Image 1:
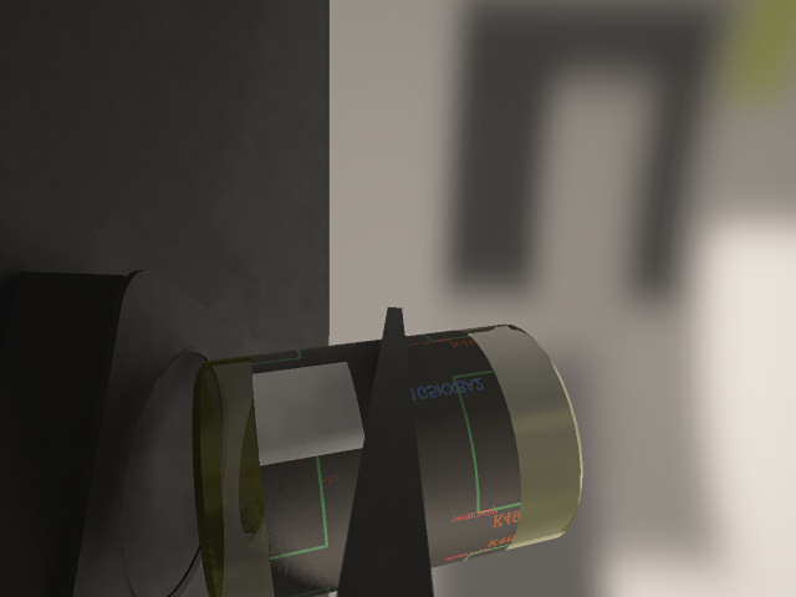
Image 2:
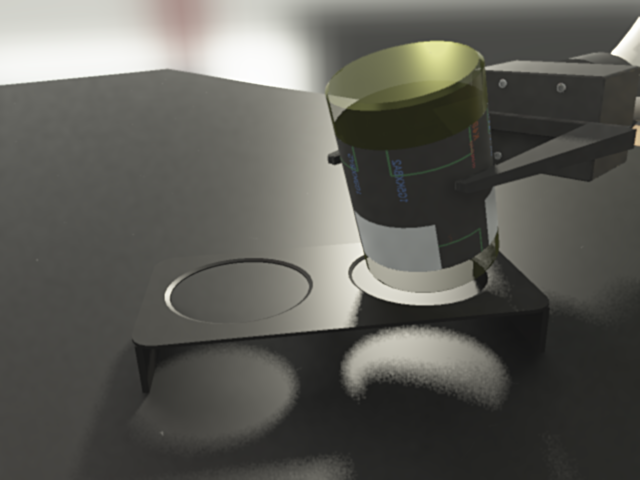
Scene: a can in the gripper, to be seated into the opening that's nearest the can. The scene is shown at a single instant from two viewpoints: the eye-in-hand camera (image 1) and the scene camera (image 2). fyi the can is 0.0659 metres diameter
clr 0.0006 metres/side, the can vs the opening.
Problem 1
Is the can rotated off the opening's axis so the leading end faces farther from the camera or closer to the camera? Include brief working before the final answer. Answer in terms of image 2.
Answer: If it were straight, the can would be seen about 67° from end-on
It's seen about 53° from end-on
Its rear end leans 67 - 53 = 14° closer to the camera, so its leading end points farther from the camera
So: farther
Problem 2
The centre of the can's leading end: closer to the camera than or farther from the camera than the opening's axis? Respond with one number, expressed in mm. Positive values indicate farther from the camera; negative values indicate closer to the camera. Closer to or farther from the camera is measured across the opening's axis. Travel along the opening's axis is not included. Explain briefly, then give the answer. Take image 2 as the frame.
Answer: Image 2: leading end at [431, 251], opening at [419, 271]
Image 1: leading end at [210, 482], opening at [187, 469]
Let g be the gap along the axis, d the offset away from image 2's camera, and s the offset to the right in image 2
s ≈ 5.7 mm
In image 2 it looks 10.2 mm out along the axis: 0.91 g + 0.42 d = 10.2
In image 1 it looks 3.0 mm across the axis (down is positive): 0.98 d - 0.21 s = 3.0
Solving: g = 9.2 mm, d = 4.3 mm
So: 4.3
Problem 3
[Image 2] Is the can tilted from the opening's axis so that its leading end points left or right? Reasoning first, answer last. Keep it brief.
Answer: Leading end at [431, 251]
50 mm back along its center line: [416, 164]
If it were straight, that would be at [434, 153]
The difference has a component of 17.1 px left
At about 2.2 px/mm, that's 17.1 / 2.2 = 7.8 mm
Its rear end leans asin(7.8 / 50) = 9° that way, so its leading end points right
So: right
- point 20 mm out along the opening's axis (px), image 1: [256, 472]
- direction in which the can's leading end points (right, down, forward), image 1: [-0.96, 0.10, -0.25]
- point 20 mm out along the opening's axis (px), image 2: [420, 234]
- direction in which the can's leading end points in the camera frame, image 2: [0.23, 0.80, 0.56]
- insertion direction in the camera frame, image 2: [0.04, 0.93, 0.37]
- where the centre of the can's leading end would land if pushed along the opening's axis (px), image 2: [430, 268]
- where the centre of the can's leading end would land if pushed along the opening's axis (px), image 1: [176, 480]
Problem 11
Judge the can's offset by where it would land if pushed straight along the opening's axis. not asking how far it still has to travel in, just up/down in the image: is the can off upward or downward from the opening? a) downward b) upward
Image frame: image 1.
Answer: a
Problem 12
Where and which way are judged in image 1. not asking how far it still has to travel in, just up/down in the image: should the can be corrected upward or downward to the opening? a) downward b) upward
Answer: b
